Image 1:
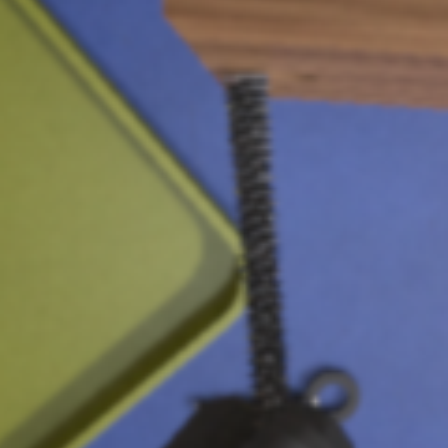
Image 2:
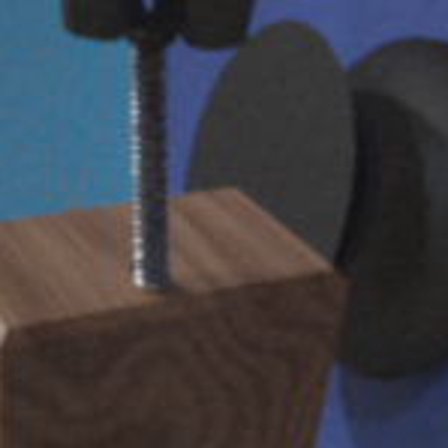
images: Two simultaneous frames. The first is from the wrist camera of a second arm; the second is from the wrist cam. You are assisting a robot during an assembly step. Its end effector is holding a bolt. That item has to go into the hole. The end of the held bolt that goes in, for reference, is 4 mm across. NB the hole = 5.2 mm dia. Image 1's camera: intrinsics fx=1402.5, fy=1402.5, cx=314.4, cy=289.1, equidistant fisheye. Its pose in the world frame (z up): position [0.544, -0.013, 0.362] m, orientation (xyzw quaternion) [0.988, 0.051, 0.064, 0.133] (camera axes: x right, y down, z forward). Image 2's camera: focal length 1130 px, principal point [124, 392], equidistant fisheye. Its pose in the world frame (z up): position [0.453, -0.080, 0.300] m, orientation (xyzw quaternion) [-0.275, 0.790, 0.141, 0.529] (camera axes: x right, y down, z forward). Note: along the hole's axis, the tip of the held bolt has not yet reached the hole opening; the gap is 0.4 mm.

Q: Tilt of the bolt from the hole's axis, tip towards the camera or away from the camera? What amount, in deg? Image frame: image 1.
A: 2° away
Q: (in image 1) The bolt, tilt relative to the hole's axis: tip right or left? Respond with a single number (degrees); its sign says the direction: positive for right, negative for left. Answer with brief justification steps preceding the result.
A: Tip at [245, 76]
20 mm back along its center line: [265, 320]
If it were straight, that would be at [228, 320]
The difference has a component of 36.8 px right
At about 12.29 px/mm, that's 36.8 / 12.29 = 3.0 mm
Its tail end leans asin(3.0 / 20) = 9° that way, so its tip points left
=> -9
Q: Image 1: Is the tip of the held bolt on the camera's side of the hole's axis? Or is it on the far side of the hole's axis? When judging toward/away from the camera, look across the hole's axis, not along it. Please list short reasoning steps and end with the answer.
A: Image 1: tip at [245, 76], hole at [289, 76]
Image 2: tip at [152, 282], hole at [152, 268]
Let g be the gap along the axis, d the offset away from image 1's camera, and s the offset to the right in image 1
s ≈ -3.6 mm
In image 1 it looks 0.2 mm out along the axis: 0.99 g + 0.11 d = 0.2
In image 2 it looks 0.1 mm across the axis (right is positive): 0.9 d - 0.44 s = 0.1
Solving: g = 0.4 mm, d = -1.6 mm
=> Camera's side
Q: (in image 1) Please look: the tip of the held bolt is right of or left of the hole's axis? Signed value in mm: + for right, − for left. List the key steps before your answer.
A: Tip at [245, 76], hole at [289, 76]
Gap along the axis ≈ 0.4 mm
Pushed straight in, it lands at [245, 70]
Its miss has a component of 43.7 px left
Scale that way ≈ 12.16 px/mm
Offset = 43.7 / 12.16 = 3.6 mm
=> -3.6
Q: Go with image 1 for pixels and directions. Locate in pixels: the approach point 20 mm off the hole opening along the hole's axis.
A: [272, 316]
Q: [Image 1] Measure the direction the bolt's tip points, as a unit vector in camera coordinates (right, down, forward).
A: [-0.08, -1.00, -0.01]
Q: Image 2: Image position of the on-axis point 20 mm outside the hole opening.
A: [168, 105]
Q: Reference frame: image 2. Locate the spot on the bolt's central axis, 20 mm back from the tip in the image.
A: [149, 107]
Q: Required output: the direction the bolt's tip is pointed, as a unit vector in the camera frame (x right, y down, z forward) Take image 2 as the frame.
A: [0.02, 0.88, 0.47]
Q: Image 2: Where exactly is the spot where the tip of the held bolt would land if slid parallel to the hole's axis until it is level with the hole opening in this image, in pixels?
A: [152, 285]
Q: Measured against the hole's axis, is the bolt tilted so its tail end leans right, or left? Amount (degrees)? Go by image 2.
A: 6° left
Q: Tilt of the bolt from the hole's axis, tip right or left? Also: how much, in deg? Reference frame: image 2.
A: 6° right
